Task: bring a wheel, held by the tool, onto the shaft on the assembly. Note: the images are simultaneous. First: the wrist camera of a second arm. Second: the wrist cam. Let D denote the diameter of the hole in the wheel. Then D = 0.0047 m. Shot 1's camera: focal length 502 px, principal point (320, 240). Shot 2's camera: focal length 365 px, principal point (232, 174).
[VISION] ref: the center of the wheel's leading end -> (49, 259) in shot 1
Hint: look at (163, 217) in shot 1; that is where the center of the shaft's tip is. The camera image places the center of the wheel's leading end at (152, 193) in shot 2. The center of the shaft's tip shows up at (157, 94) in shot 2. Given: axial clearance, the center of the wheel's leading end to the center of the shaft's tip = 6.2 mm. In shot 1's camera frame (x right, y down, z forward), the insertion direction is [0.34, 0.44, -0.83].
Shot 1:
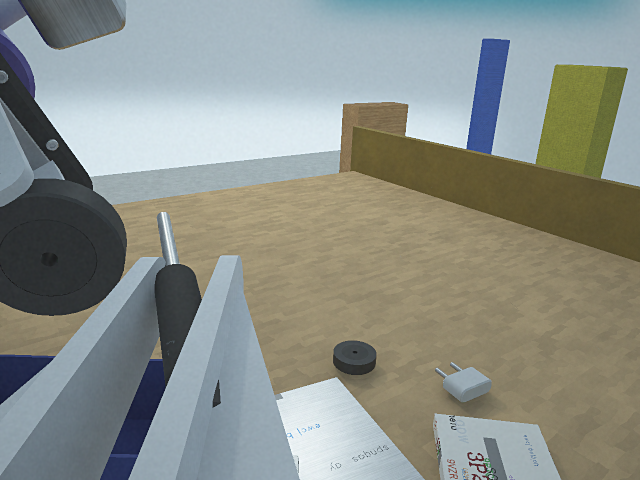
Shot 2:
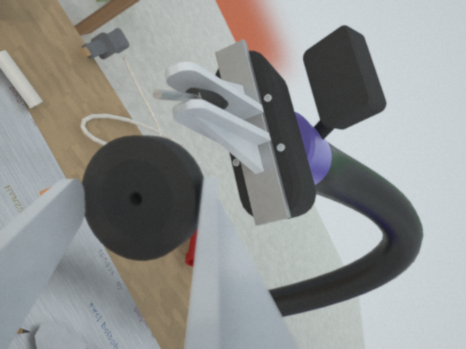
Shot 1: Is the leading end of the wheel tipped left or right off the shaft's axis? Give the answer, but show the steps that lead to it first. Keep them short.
Leading end at (49, 259)
10 mm back along its center line: (55, 243)
If it were straight, that would be at (52, 243)
The difference has a component of 2.3 px right
At about 3.68 px/mm, that's 2.3 / 3.68 = 0.6 mm
Its tail end leans asin(0.6 / 10) = 3° that way, so its leading end points left
Answer: left
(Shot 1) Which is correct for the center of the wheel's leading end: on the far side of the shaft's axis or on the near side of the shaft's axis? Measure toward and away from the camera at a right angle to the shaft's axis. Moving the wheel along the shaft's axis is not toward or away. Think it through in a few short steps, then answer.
Shot 1: leading end at (49, 259), shaft at (163, 217)
Shot 2: leading end at (152, 193), shaft at (157, 94)
Let g be the gap along the axis, d the offset away from shot 1's camera, and s the offset to the right in shot 1
s ≈ -29.9 mm
In shot 1 it looks -6.8 mm out along the axis: 0.41 g - 0.89 d - 0.22 s = -6.8
In shot 2 it looks -0.8 mm out along the axis: 0.44 g + 0.71 d + 0.55 s = -0.8
Solving: g = 6.5 mm, d = 18.0 mm
Answer: far side
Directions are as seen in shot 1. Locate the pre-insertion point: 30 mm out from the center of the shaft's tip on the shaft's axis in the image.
(156, 181)
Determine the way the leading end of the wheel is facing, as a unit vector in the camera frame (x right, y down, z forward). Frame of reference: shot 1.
[0.27, 0.46, -0.84]
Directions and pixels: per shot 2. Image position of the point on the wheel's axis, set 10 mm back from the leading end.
(138, 198)
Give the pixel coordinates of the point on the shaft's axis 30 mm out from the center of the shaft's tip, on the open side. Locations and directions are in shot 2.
(108, 88)
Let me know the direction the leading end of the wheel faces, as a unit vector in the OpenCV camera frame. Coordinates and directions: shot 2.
[0.26, -0.09, 0.96]
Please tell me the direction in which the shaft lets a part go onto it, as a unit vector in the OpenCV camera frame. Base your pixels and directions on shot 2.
[0.25, -0.16, 0.96]
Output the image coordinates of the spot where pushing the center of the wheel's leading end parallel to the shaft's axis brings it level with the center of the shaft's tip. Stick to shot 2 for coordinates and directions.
(160, 190)
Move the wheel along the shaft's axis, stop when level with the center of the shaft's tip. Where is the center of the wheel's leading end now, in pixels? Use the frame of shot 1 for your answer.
(46, 270)
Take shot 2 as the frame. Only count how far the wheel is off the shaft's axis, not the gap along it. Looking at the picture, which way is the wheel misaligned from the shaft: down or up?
Down
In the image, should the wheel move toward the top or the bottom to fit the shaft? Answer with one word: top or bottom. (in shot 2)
top
